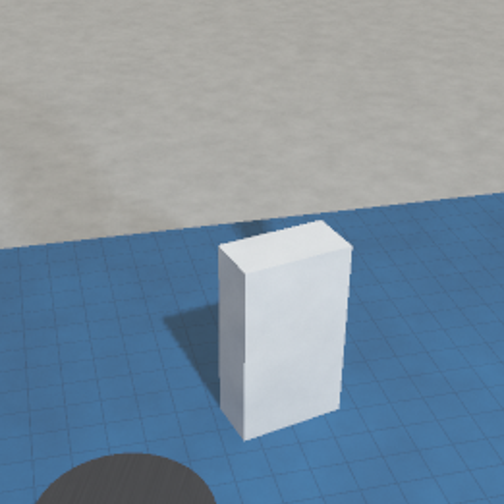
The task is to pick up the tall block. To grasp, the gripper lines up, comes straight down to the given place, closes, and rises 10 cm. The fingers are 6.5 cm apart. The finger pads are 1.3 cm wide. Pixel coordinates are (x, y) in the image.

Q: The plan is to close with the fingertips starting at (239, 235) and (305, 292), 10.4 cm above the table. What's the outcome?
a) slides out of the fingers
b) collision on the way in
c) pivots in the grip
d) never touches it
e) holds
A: e
